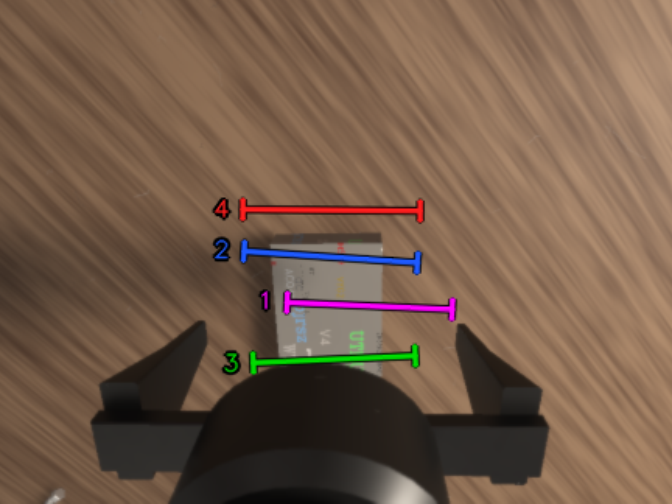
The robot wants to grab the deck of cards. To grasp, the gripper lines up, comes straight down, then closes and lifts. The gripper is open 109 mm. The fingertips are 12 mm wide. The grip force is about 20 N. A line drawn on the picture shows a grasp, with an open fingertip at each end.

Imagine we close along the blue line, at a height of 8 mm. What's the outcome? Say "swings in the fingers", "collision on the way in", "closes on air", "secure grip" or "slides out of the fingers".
secure grip
